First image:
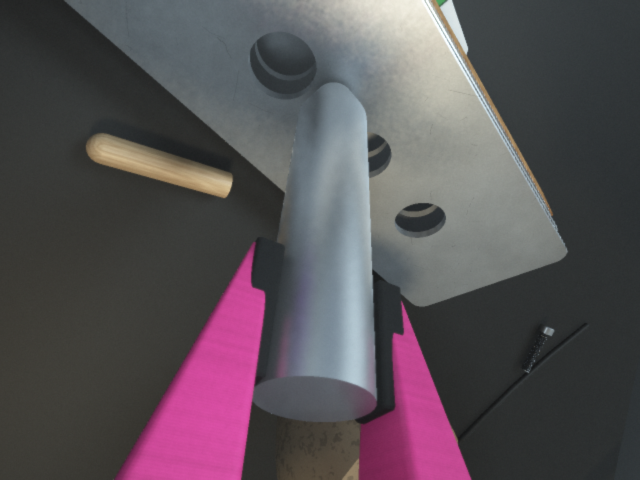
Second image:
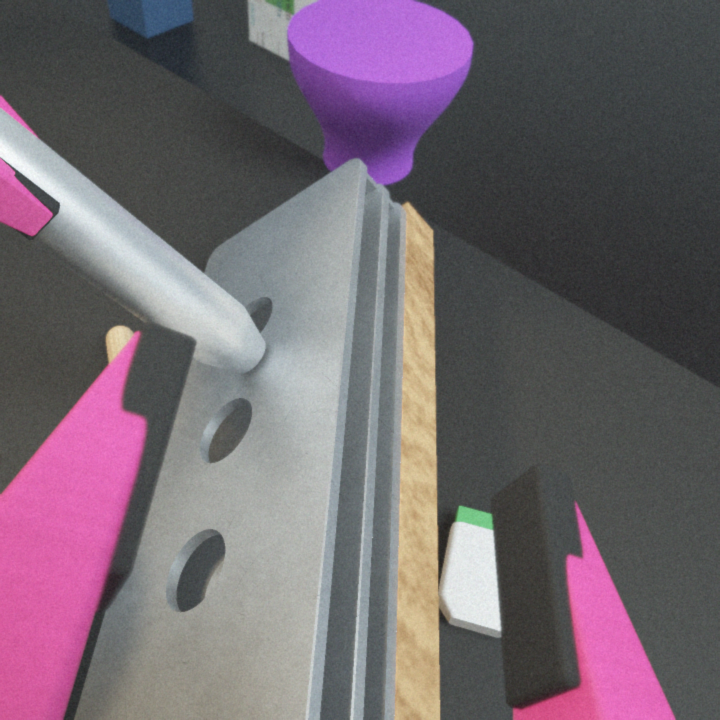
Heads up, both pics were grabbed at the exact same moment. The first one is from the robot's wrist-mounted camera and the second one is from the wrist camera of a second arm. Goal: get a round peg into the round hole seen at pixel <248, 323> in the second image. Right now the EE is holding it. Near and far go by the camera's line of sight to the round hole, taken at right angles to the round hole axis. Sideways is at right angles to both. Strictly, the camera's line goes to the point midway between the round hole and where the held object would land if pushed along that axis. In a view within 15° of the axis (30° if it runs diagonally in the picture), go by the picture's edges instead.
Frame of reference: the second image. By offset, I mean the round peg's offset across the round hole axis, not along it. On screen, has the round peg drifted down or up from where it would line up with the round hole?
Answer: Down
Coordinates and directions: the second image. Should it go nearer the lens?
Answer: No
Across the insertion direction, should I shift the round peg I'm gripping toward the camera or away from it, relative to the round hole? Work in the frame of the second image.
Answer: I should shift it away from the camera.
